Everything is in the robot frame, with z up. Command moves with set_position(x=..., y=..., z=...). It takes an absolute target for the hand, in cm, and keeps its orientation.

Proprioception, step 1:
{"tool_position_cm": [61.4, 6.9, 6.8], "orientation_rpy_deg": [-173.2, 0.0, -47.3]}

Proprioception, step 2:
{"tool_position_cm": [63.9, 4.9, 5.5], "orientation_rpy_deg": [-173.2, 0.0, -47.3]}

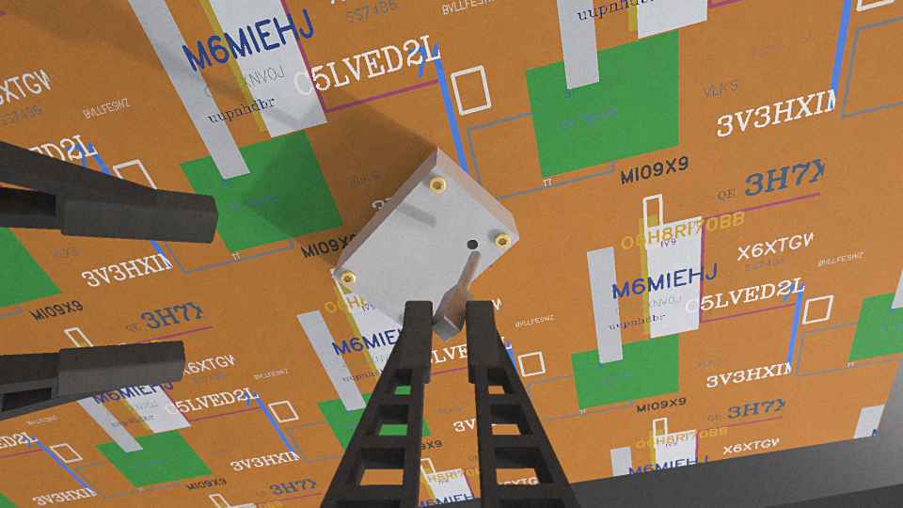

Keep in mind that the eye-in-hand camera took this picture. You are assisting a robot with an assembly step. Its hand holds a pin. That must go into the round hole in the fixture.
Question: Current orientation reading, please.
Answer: [-173.2, 0.0, -47.3]
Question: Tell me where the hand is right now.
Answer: [63.9, 4.9, 5.5]
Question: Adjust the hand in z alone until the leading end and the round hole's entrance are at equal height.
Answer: set_position(x=63.9, y=4.9, z=4.5)
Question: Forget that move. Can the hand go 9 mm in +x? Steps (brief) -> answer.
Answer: Now at [63.9, 4.9, 5.5]
Move by [0.9, 0.0, 0.0]
x: 63.9 + 0.9 = 64.8
y: 4.9 + 0.0 = 4.9
z: 5.5 + 0.0 = 5.5
Answer: set_position(x=64.8, y=4.9, z=5.5)
